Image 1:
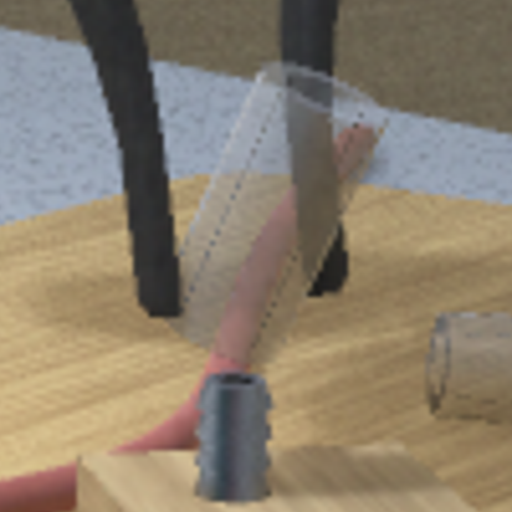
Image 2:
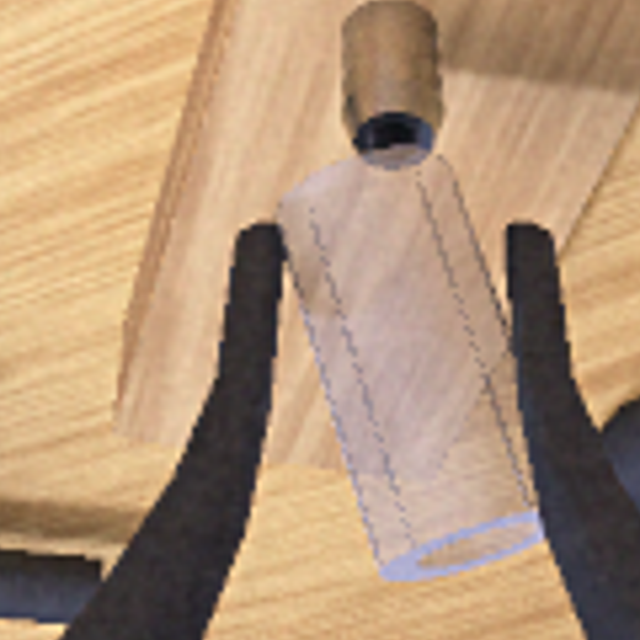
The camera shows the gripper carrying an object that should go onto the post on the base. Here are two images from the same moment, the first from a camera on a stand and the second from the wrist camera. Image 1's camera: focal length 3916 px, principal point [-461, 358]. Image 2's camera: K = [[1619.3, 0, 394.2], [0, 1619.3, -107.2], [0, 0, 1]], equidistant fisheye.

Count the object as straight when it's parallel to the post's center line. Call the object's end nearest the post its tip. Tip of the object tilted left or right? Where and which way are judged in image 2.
Left

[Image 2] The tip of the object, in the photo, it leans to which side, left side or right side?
left

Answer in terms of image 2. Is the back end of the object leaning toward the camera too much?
No

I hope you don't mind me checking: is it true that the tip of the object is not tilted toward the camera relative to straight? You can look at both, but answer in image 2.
No

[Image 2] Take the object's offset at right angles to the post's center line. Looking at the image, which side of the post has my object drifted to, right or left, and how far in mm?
Left, 2 mm

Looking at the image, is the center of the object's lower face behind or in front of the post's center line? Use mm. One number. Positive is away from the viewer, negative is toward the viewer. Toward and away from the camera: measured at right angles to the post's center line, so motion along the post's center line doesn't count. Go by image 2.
0
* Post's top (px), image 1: [235, 379]
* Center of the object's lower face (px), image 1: [216, 332]
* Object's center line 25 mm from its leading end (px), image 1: [312, 120]
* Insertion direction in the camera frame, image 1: [0.01, 0.97, 0.24]
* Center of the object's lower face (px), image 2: [363, 193]
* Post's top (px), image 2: [394, 141]
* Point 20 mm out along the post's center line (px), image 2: [403, 347]
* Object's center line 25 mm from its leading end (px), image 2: [464, 506]
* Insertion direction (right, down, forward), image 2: [-0.03, -0.59, 0.81]
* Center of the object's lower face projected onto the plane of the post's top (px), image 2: [362, 142]
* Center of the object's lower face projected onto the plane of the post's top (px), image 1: [214, 381]
